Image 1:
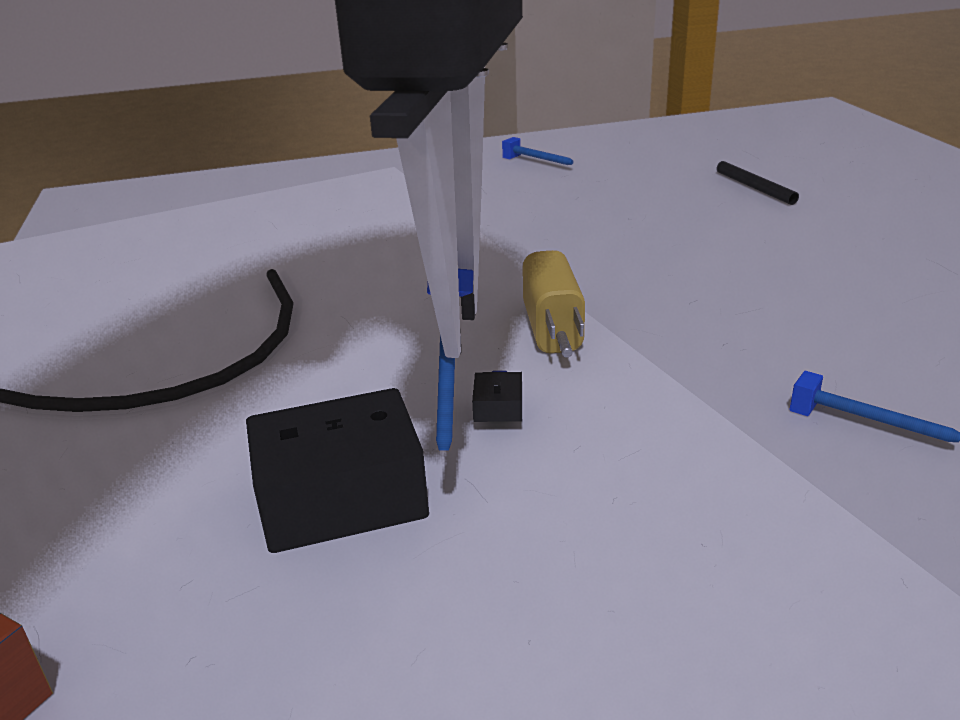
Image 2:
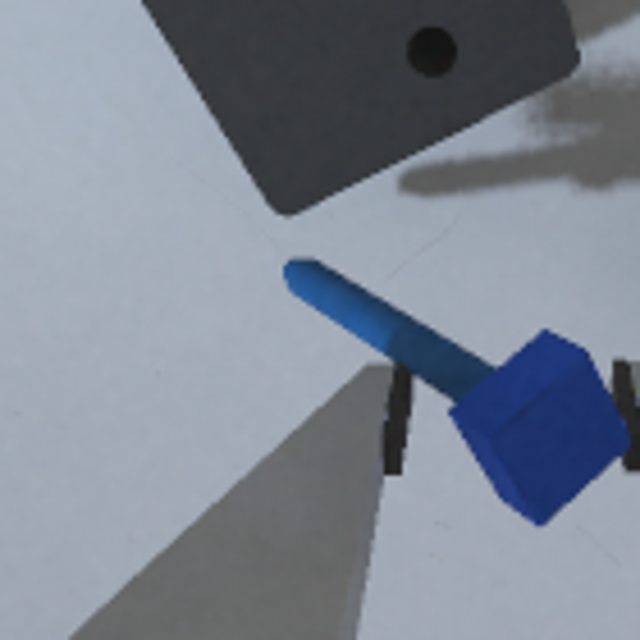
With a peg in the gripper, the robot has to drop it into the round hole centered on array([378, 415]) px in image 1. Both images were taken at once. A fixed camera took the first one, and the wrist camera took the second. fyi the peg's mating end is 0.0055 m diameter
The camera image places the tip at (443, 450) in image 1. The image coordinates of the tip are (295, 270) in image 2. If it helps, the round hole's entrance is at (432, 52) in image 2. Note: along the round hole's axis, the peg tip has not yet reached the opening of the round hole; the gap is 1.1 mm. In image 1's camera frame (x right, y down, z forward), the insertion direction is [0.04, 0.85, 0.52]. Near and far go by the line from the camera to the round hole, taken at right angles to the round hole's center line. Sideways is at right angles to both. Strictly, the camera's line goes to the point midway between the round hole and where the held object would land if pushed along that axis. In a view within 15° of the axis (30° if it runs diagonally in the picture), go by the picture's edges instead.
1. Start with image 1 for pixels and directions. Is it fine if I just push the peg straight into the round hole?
No. Swing the peg's tail end 8° to the left and 32° nearer to the camera, pivoting on its tip. Shift the peg 21 mm to the left and 27 mm further from the camera. Then slide it straight in.
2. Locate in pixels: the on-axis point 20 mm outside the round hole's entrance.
(373, 369)
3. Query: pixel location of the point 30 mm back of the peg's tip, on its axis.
(447, 362)
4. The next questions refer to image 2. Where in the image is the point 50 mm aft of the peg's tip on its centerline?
(501, 401)
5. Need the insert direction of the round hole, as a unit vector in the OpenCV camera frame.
[-0.03, -0.39, 0.92]
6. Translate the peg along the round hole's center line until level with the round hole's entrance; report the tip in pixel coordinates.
(296, 267)
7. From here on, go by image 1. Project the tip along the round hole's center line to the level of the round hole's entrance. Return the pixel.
(443, 452)
